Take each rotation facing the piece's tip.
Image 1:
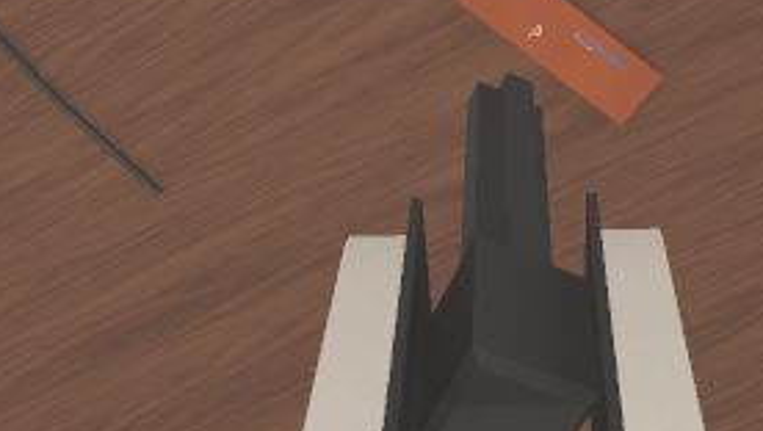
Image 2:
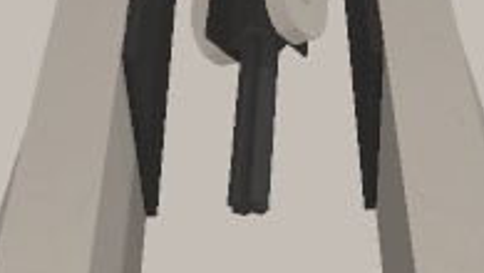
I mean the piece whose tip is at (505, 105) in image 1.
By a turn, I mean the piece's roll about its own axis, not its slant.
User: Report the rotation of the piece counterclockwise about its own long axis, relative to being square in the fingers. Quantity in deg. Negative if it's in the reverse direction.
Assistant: 27.0
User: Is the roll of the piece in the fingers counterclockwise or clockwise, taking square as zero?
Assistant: counterclockwise
